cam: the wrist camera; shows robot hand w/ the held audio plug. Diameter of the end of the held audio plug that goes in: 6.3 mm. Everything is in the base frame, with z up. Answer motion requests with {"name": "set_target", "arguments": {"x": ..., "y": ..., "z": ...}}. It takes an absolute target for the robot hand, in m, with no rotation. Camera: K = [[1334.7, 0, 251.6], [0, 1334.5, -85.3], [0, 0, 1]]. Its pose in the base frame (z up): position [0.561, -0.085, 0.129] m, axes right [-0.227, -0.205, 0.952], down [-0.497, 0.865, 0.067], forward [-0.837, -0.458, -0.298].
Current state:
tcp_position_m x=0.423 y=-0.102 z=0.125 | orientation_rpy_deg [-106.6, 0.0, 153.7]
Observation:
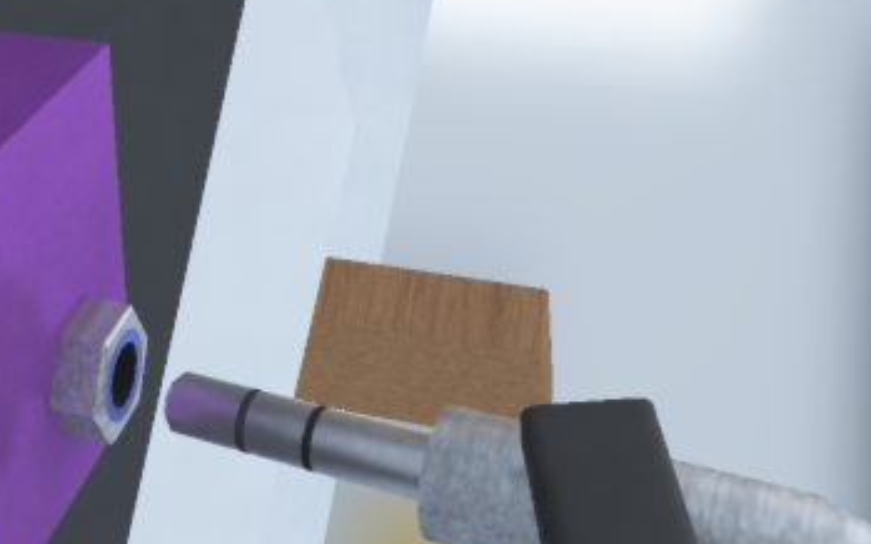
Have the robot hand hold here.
{"name": "set_target", "arguments": {"x": 0.423, "y": -0.102, "z": 0.125}}
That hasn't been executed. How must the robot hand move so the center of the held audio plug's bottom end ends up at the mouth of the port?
{"name": "set_target", "arguments": {"x": 0.426, "y": -0.103, "z": 0.120}}
